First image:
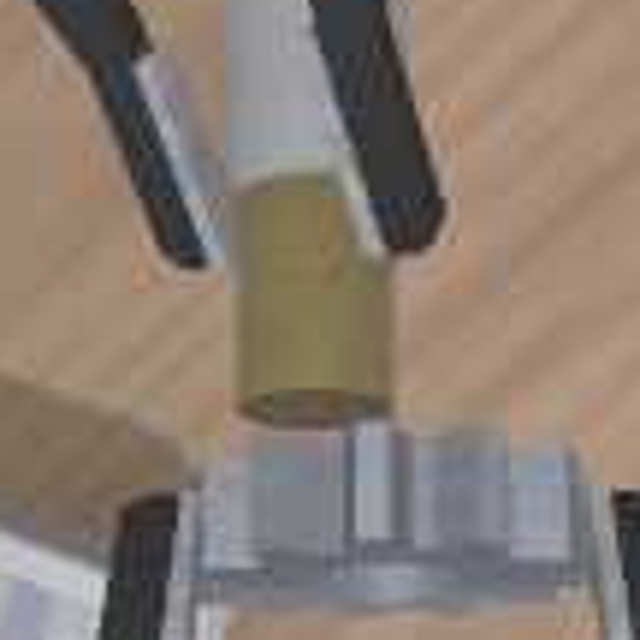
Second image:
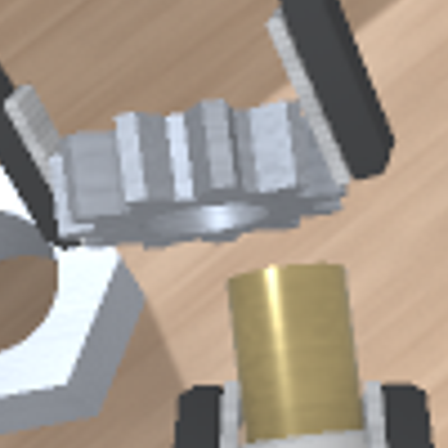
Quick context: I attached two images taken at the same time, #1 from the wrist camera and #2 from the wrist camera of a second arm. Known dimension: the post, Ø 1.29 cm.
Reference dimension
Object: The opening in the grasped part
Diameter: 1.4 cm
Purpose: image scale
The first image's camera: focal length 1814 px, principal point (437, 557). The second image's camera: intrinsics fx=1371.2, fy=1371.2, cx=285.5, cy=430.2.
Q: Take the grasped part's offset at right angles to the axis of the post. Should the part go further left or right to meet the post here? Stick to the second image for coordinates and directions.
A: right
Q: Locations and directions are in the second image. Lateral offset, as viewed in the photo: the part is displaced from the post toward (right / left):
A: Left
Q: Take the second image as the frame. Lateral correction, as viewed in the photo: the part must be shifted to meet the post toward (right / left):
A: Right
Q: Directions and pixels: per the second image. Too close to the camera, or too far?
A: Too close.
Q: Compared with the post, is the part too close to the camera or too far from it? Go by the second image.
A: Too close
